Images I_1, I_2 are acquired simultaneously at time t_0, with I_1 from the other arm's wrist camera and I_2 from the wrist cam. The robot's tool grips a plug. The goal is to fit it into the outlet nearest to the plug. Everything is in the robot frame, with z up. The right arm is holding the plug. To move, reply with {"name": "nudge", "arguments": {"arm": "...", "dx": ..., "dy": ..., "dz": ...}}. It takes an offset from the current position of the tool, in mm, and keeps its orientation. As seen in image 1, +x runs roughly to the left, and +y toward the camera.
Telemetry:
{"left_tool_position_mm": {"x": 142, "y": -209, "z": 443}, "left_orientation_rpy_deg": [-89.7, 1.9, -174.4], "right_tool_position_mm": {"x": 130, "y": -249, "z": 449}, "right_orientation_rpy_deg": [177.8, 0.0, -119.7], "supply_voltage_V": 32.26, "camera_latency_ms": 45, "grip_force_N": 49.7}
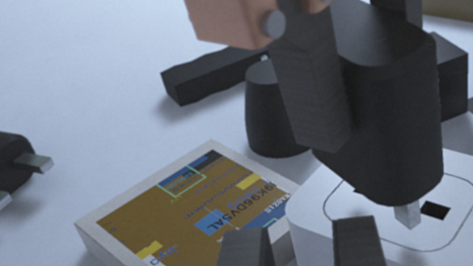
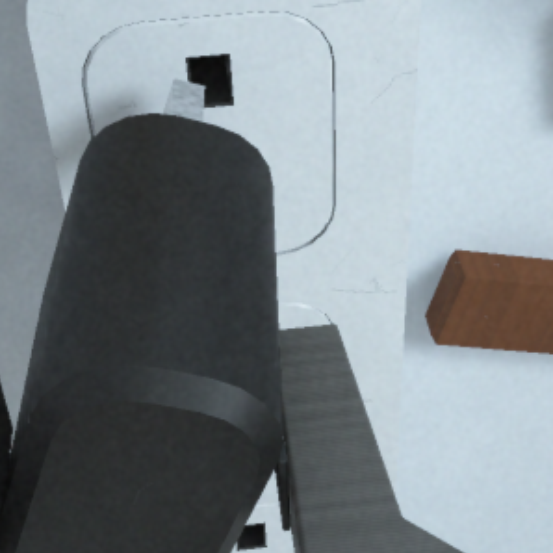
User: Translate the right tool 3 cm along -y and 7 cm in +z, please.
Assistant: {"name": "nudge", "arguments": {"arm": "right", "dx": 0, "dy": -30, "dz": 70}}
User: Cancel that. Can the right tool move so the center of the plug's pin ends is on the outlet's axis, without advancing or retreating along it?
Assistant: {"name": "nudge", "arguments": {"arm": "right", "dx": -5, "dy": -6, "dz": 0}}
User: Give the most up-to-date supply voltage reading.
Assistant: 32.26 V
